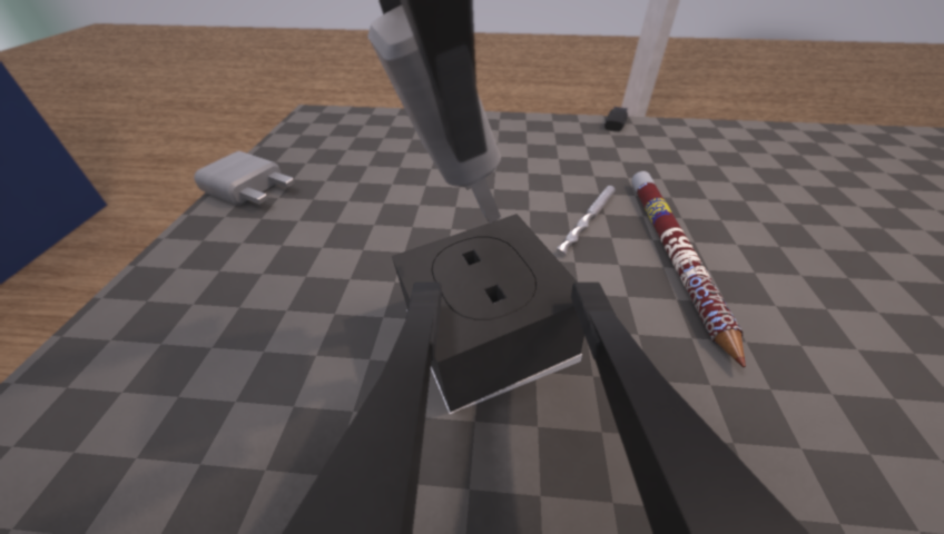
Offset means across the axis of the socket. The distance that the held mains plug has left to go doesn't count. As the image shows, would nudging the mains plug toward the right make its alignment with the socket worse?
Yes
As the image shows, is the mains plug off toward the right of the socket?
Yes
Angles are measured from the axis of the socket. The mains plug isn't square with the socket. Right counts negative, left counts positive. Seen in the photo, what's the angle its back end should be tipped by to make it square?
-16°
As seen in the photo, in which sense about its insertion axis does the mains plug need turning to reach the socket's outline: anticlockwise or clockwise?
anticlockwise
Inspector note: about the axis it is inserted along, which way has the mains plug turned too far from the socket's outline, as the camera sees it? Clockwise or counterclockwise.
clockwise
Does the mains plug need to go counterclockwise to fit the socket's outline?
Yes
